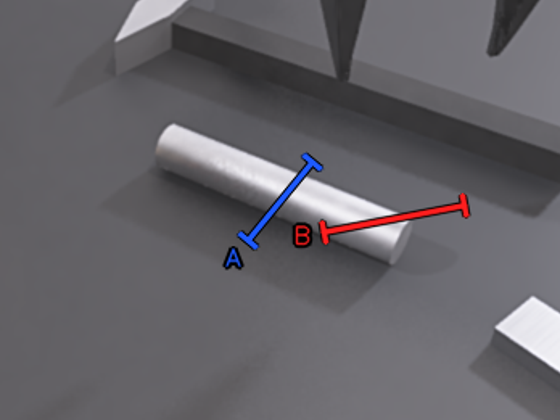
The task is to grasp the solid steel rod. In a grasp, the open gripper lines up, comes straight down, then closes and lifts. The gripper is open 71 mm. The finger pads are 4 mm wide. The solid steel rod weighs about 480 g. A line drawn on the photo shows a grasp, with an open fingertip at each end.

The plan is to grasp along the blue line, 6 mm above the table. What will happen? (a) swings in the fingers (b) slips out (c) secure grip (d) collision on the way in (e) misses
c
